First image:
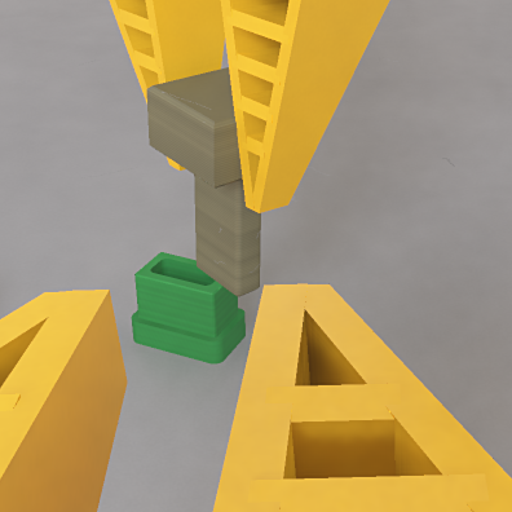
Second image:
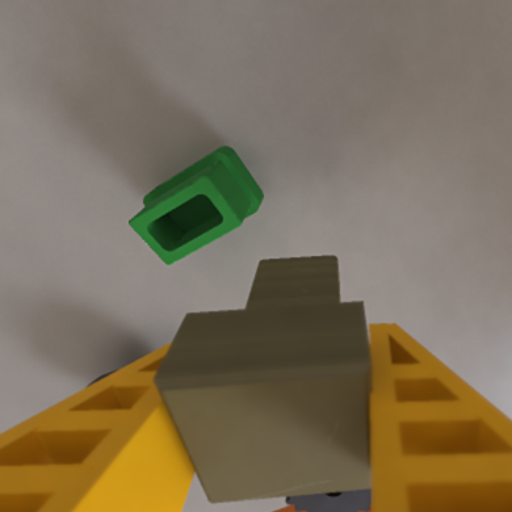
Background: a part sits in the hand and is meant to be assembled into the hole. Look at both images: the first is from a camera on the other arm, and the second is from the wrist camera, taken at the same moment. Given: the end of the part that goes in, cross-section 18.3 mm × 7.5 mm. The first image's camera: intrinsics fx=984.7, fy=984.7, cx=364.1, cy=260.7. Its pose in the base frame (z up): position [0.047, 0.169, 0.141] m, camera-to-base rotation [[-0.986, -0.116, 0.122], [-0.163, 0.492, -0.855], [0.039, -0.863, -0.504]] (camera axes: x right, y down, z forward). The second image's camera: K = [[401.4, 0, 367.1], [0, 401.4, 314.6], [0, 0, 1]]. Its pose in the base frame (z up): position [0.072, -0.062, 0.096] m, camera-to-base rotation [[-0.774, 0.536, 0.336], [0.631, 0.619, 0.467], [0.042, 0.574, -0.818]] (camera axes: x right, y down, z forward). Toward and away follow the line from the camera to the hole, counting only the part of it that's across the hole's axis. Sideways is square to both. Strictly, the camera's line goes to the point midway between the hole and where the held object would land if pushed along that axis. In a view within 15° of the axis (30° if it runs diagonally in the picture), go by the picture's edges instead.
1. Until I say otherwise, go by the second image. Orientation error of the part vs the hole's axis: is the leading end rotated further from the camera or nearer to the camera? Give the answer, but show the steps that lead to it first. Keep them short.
If it were straight, the part would be seen about 29° from end-on
It's seen about 28° from end-on
Its rear end leans 29 - 28 = 1° nearer to the camera, so its leading end points further from the camera
So: Further
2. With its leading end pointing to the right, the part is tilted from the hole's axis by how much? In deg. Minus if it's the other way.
-2
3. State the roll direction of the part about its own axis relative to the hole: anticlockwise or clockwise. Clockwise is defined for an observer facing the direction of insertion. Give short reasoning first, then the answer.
Across its leading end, its midline runs from [265, 271] to [334, 267]
Matched to the hole, that would run from [271, 284] to [329, 254]
So it's rolled about 26° clockwise
So: Clockwise
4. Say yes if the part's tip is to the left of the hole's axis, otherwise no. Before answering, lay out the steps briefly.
Leading end at [300, 269], hole at [184, 223]
Gap along the axis ≈ 14.3 mm
Pushed straight in, it lands at [305, 243]
Its miss has a component of 116.3 px to the right
Scale that way ≈ 4.08 px/mm
Offset = 116.3 / 4.08 = 28.5 mm
So: No
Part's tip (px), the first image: [227, 279]
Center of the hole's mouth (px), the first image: [186, 271]
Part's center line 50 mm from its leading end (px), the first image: [227, 92]
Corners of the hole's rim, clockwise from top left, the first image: [147, 271], [164, 257], [224, 272], [209, 286]
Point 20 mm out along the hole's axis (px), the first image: [182, 208]
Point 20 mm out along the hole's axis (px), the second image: [154, 260]
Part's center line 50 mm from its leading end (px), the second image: [279, 445]
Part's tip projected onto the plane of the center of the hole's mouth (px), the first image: [229, 326]
